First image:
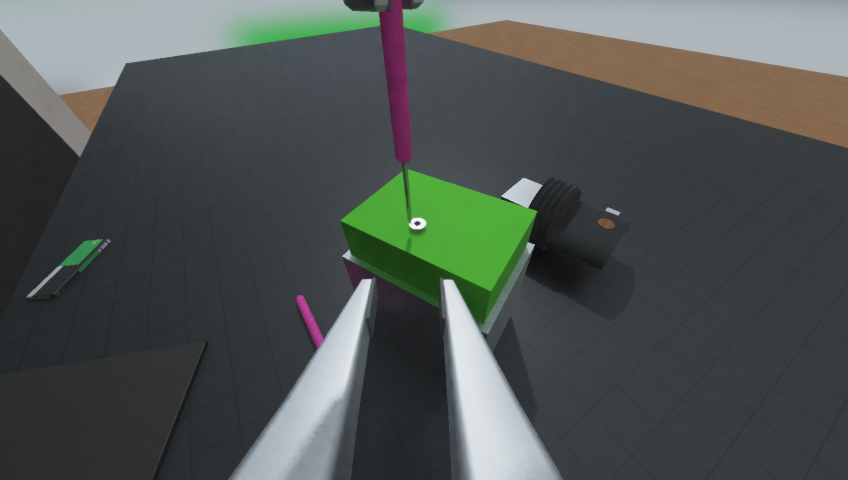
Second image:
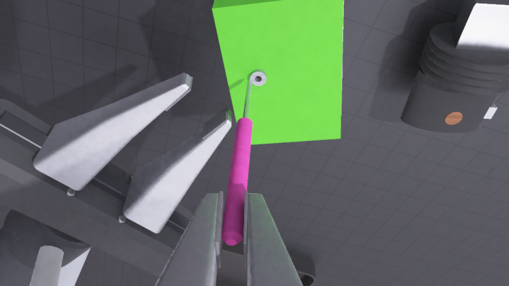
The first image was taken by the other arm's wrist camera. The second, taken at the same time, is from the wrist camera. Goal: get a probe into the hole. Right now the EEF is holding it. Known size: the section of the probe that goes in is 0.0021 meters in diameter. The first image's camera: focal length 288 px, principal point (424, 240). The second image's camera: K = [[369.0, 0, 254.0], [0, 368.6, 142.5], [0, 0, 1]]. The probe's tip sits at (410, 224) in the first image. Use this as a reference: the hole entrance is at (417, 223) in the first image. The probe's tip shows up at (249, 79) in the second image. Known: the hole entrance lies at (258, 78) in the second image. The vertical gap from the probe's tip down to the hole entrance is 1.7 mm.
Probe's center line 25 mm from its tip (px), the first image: (405, 175)
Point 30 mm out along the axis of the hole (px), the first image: (413, 164)
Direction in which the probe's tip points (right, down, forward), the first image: [0.03, 0.71, 0.71]
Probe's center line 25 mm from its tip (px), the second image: (246, 111)
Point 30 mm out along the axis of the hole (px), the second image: (255, 118)
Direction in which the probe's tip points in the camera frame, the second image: [0.05, -0.66, 0.75]
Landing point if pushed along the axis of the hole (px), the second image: (250, 77)
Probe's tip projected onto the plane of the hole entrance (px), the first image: (410, 227)

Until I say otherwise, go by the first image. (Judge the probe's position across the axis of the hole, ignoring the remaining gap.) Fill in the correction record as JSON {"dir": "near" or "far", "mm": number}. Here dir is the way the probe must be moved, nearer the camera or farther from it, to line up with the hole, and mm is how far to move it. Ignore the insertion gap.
{"dir": "far", "mm": 2.2}
